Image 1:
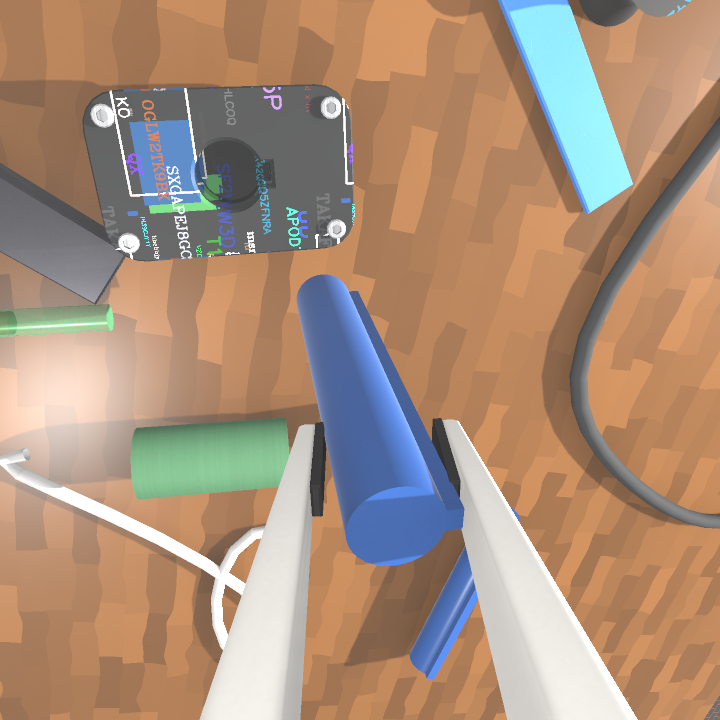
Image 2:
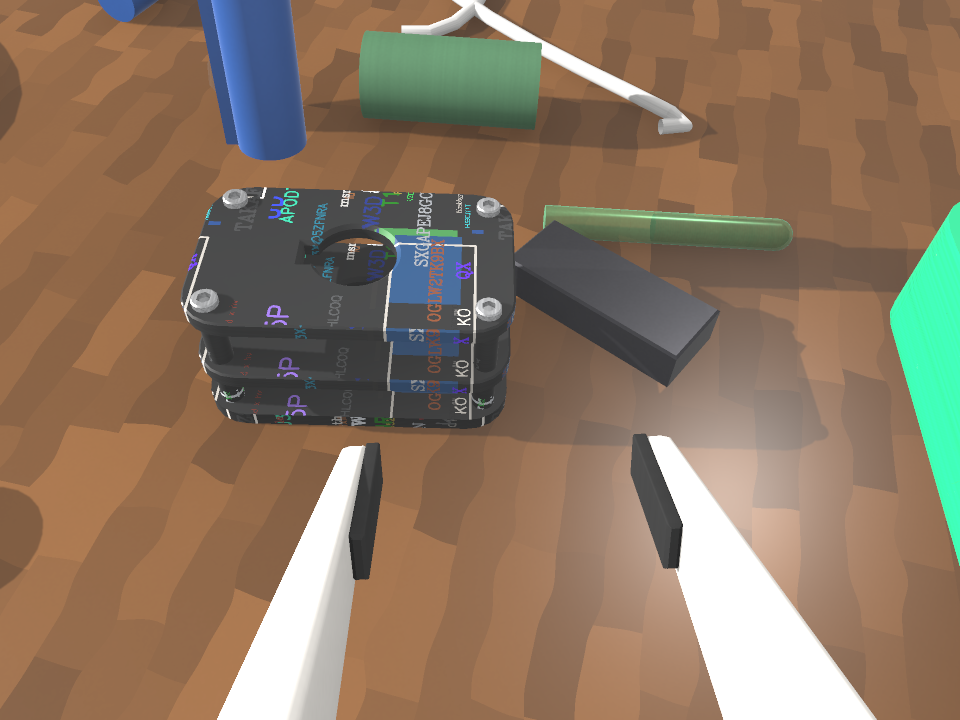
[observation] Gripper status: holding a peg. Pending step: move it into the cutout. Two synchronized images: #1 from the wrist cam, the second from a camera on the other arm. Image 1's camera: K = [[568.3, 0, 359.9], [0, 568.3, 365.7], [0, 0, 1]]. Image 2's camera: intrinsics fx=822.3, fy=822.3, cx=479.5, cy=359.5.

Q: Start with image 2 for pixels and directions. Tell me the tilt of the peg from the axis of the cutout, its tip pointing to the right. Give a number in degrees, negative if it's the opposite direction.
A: -1
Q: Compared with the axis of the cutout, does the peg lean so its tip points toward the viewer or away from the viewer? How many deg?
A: toward, 3 degrees
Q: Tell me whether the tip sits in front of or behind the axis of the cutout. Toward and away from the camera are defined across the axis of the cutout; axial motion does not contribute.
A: behind
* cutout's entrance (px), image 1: (228, 176)
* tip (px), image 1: (323, 300)
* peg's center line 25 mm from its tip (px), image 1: (334, 336)
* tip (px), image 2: (272, 141)
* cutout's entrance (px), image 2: (355, 253)
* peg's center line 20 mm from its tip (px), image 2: (260, 60)
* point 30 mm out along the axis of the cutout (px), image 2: (342, 129)
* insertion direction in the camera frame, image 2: [-0.04, 0.64, 0.77]
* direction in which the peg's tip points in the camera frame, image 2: [-0.05, 0.68, 0.74]
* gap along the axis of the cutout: 1.4 mm
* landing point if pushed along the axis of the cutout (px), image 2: (273, 146)
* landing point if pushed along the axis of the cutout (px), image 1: (322, 298)
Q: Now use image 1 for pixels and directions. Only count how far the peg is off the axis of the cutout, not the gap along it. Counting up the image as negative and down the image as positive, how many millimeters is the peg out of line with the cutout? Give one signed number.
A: +34.7 mm
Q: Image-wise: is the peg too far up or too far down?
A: Too far down
